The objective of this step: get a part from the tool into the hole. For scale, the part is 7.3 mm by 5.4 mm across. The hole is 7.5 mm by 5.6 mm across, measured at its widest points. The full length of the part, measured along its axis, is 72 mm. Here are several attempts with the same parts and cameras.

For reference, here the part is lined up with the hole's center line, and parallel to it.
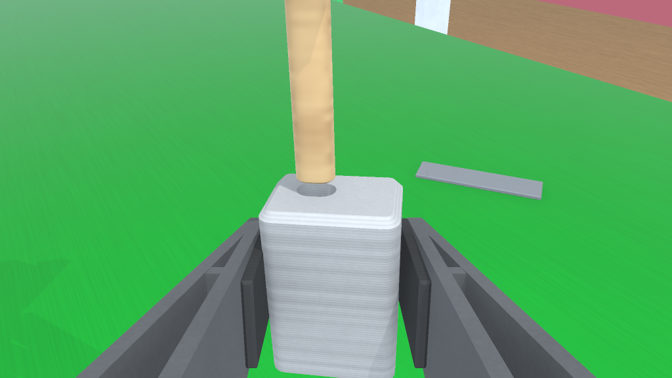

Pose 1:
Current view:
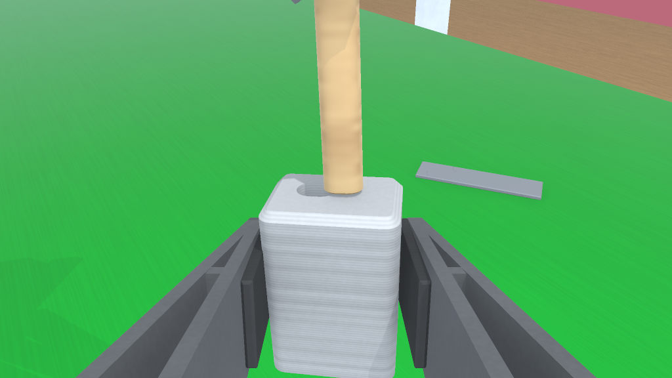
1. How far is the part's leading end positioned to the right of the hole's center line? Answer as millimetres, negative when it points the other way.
5.0
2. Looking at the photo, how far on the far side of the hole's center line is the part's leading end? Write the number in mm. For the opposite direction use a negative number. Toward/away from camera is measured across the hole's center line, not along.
-1.0
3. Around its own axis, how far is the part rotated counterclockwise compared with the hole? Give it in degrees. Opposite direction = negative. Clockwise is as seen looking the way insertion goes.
0
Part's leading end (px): [343, 189]
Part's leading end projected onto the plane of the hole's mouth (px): [343, 191]
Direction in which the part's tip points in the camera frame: [0.04, 0.92, 0.38]

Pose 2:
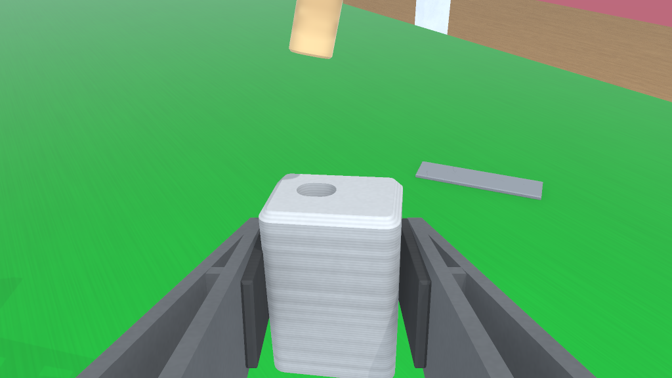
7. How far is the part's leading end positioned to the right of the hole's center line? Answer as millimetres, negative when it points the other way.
0.0
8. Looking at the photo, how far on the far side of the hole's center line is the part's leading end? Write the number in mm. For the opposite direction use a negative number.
0.0
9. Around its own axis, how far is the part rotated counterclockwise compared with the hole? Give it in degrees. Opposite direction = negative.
23
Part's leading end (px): [310, 54]
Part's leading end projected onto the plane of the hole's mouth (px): [316, 189]
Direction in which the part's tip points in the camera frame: [-0.20, 0.93, 0.32]

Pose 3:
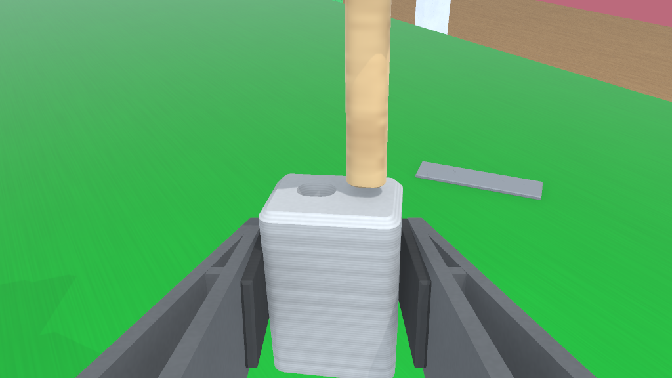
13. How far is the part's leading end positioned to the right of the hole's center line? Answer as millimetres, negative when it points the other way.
9.2
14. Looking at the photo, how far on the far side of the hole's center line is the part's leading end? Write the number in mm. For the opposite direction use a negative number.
-1.4
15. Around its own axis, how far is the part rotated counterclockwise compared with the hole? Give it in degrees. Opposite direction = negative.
-4
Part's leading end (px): [366, 182]
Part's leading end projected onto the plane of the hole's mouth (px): [366, 192]
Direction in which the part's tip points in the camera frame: [0.02, 0.89, 0.45]

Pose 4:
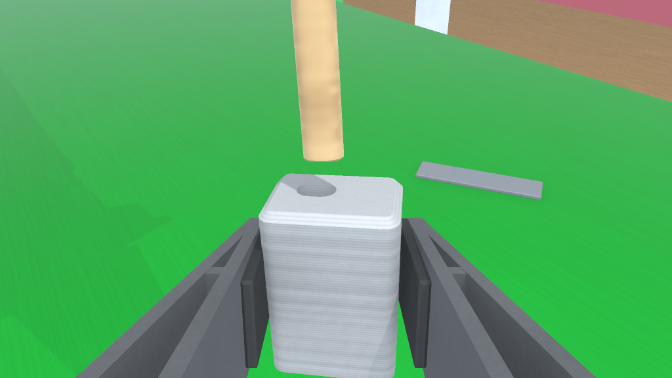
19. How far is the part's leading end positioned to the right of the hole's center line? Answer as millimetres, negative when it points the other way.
1.6
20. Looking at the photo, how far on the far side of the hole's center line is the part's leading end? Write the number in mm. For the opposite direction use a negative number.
-1.1
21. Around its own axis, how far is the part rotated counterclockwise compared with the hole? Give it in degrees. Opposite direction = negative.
-3
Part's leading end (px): [323, 158]
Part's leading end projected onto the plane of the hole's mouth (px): [325, 191]
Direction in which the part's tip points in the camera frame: [0.06, 0.94, 0.35]
